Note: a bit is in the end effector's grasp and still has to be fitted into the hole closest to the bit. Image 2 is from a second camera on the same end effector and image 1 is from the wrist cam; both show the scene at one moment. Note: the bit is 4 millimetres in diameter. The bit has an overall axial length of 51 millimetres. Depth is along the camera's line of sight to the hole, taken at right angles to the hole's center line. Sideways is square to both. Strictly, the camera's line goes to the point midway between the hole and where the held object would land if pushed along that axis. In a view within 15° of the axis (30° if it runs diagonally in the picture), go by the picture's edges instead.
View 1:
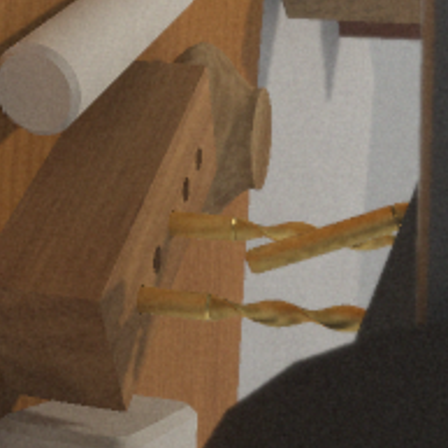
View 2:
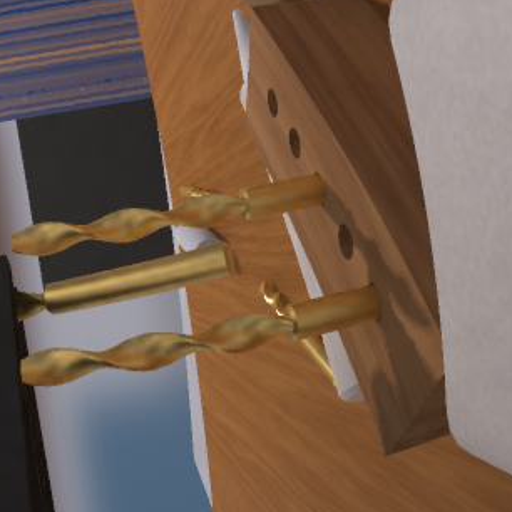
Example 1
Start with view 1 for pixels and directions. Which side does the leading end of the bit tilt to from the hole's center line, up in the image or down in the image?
Down
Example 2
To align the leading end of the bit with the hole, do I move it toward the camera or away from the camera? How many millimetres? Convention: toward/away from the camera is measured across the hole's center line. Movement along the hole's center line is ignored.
Toward, 0.9 mm
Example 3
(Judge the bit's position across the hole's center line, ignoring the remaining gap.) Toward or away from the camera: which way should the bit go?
Toward the camera
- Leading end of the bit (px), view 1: (250, 262)
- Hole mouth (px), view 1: (157, 259)
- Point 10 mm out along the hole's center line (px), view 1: (222, 266)
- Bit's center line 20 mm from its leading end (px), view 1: (377, 223)
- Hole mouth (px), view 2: (345, 242)
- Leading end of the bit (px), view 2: (230, 258)
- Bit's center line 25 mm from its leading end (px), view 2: (34, 302)
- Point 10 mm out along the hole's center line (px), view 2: (266, 259)
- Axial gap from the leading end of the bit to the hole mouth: 14.0 mm
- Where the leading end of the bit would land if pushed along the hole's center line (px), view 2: (341, 234)
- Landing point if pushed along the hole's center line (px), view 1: (159, 253)
